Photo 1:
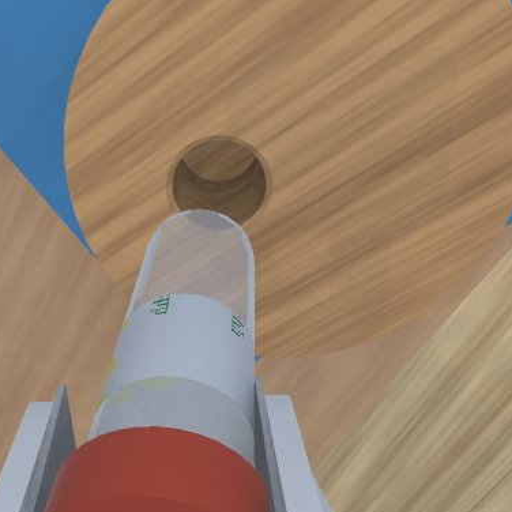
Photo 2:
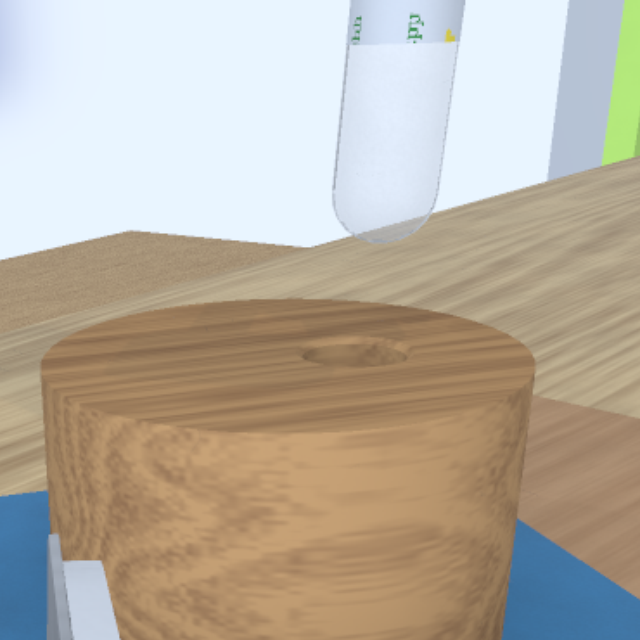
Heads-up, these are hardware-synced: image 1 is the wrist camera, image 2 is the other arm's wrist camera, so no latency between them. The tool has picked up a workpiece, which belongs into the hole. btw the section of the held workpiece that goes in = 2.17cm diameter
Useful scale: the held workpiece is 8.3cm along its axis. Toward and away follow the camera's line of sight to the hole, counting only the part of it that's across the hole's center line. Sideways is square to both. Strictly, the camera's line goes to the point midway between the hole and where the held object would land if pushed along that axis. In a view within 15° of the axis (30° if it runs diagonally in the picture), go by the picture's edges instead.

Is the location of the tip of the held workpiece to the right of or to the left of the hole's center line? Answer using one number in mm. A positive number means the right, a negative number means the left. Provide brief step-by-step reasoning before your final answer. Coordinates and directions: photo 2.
Tip at [378, 241], hole at [354, 351]
Gap along the axis ≈ 24.8 mm
Pushed straight in, it lands at [371, 349]
Its miss has a component of 17.3 px to the right
Scale that way ≈ 4.62 px/mm
Offset = 17.3 / 4.62 = 3.7 mm
So: 3.7
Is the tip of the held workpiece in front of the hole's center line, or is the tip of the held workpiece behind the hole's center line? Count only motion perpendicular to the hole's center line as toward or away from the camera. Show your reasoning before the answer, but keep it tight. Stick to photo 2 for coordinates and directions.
Photo 2: tip at [378, 241], hole at [354, 351]
Photo 1: tip at [203, 241], hole at [219, 188]
Let g be the gap along the axis, d the offset away from photo 2's camera, and s the offset to the right in photo 2
s ≈ 3.7 mm
In photo 2 it looks 24.3 mm out along the axis: 0.96 g + 0.28 d = 24.3
In photo 1 it looks 10.7 mm out along the axis: 0.35 g + 0.93 d + 0.1 s = 10.7
Solving: g = 24.8 mm, d = 1.8 mm
So: Behind
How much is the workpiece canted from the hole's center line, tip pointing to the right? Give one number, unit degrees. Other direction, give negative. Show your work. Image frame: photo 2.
Tip at [378, 241]
30 mm back along its center line: [395, 98]
If it were straight, that would be at [387, 98]
The difference has a component of 8.1 px to the right
At about 5.12 px/mm, that's 8.1 / 5.12 = 1.6 mm
Its rear end leans asin(1.6 / 30) = 3° that way, so its tip points to the left
So: -3
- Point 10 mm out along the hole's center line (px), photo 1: [219, 204]
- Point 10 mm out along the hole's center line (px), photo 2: [356, 308]
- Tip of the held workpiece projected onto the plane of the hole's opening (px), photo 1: [204, 197]
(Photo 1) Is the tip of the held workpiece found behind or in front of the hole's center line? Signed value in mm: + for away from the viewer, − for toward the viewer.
2.2
